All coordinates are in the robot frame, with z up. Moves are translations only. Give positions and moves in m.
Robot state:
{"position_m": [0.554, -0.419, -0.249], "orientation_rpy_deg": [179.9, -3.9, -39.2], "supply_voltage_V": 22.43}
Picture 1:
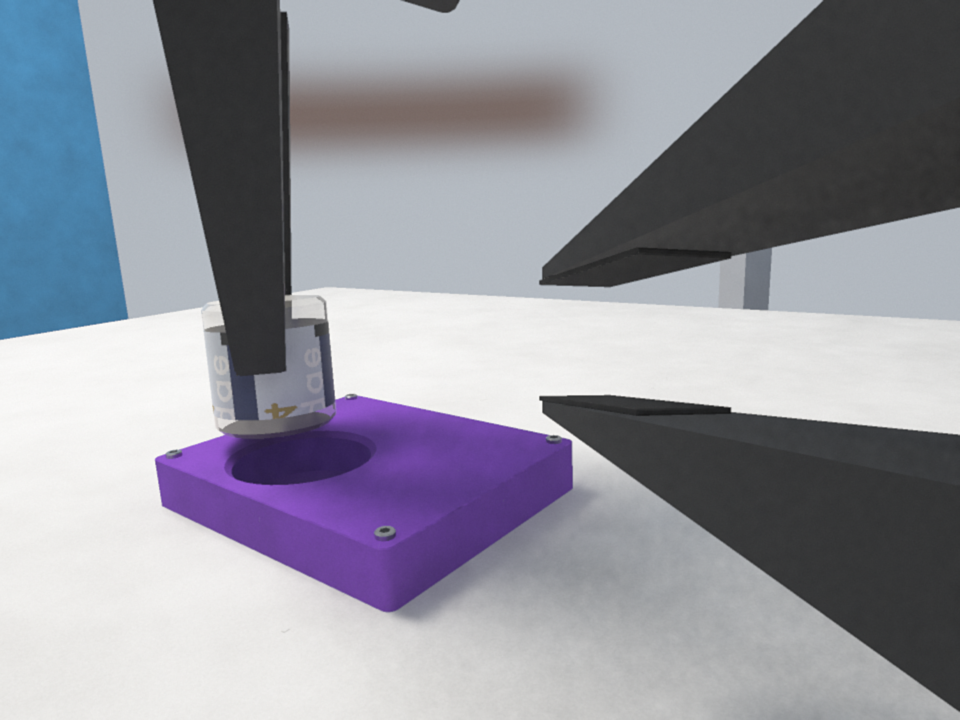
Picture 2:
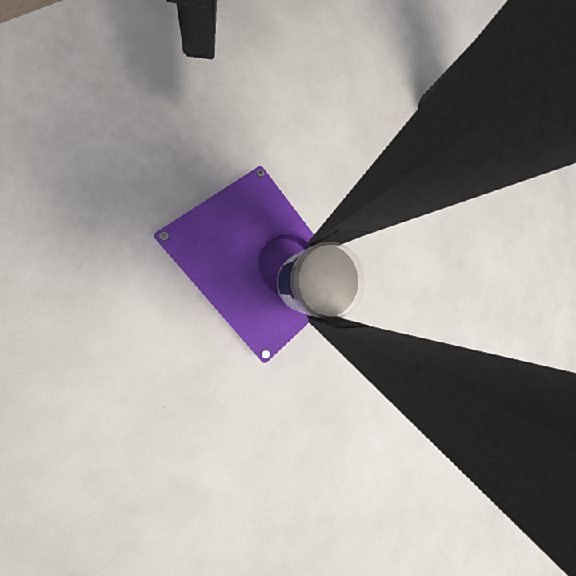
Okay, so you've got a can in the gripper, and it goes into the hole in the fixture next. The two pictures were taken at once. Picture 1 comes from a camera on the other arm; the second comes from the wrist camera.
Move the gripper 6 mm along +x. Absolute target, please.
[0.560, -0.419, -0.249]
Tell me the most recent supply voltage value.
22.43 V
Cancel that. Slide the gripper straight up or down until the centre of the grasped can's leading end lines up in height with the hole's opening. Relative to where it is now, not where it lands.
[0.000, 0.000, -0.007]
